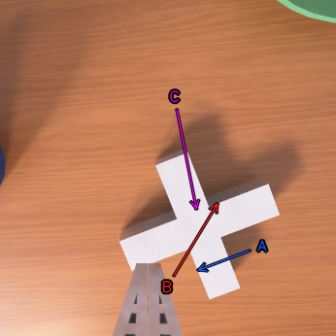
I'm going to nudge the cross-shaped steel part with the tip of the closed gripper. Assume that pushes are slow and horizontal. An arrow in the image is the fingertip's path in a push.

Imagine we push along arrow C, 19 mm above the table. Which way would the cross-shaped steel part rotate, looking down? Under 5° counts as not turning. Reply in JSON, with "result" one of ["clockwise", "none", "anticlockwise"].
{"result": "none"}

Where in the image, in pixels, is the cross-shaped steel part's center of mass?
(196, 222)

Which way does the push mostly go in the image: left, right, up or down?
down

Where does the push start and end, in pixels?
From (176, 109) to (196, 208)
